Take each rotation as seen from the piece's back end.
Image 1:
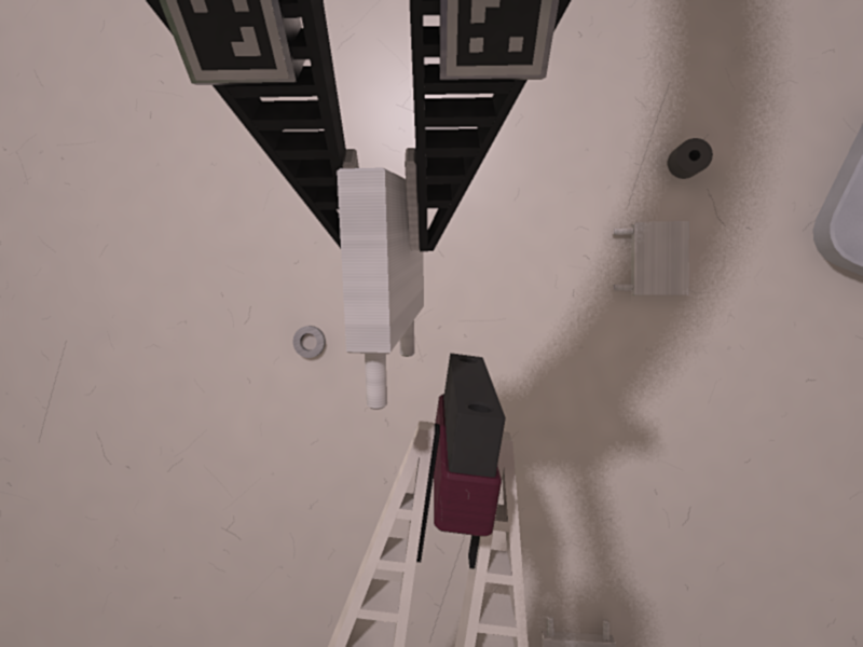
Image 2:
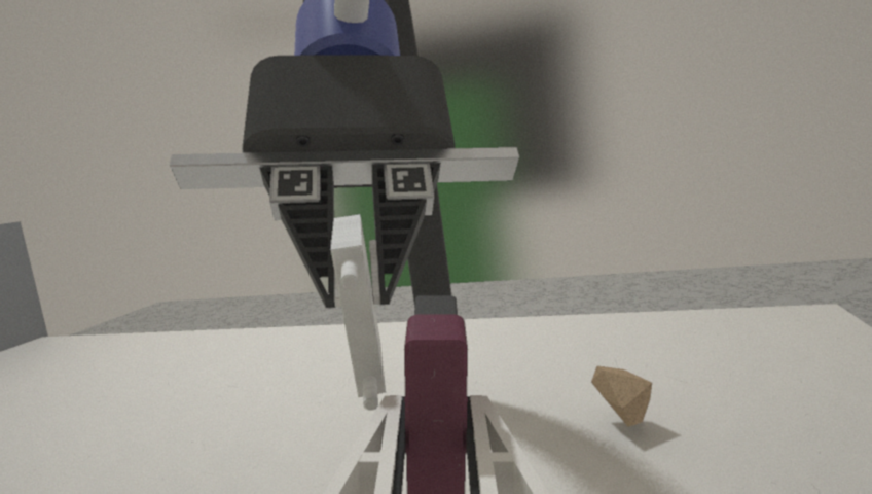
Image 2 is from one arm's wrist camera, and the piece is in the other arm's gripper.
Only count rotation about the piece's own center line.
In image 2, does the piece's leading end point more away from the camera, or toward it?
Toward

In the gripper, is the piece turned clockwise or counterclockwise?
Clockwise

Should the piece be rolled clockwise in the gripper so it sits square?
No
